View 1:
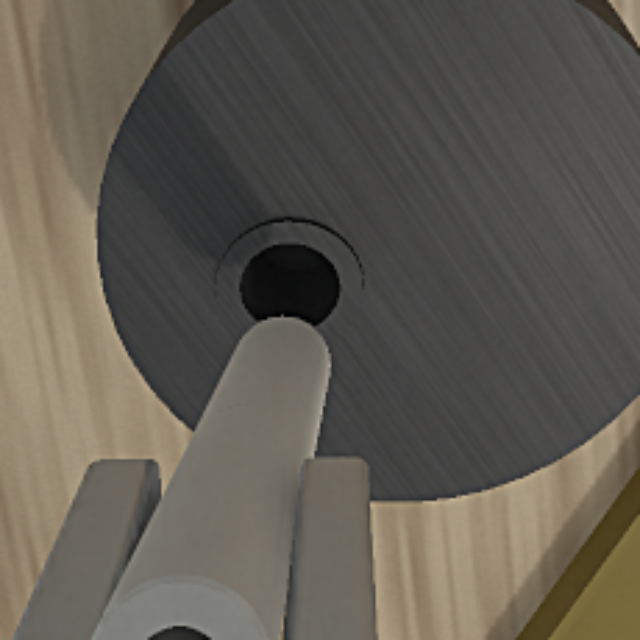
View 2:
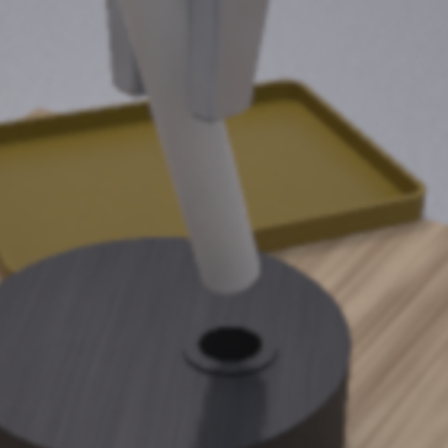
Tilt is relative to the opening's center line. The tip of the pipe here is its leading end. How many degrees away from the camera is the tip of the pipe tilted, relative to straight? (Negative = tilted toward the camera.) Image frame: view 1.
18°
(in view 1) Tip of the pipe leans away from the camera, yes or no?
Yes
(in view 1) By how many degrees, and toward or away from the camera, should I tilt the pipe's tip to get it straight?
18 degrees, toward the camera.
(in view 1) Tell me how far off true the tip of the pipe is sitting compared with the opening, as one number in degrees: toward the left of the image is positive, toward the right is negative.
-3°
